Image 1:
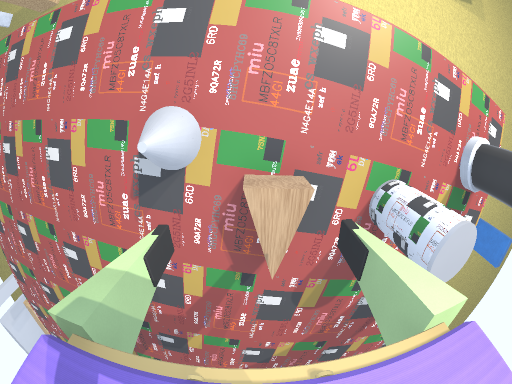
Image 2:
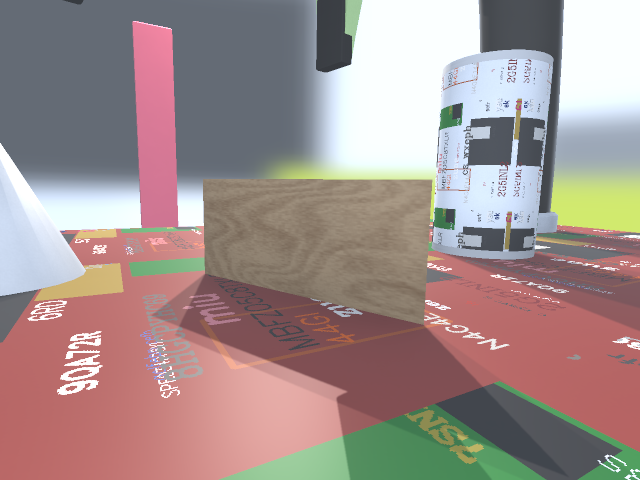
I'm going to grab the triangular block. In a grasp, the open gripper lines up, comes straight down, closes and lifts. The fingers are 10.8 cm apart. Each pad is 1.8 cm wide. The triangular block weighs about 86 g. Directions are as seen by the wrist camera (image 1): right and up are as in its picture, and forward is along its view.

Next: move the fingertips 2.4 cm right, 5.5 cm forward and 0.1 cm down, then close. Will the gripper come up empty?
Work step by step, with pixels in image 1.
Open fingertips: (221, 227) and (340, 222)
Their height above the table: 5.4 cm
Way in: clear.
Between the pads: nothing. They close 0.9 cm short of it.
Answer: Yes
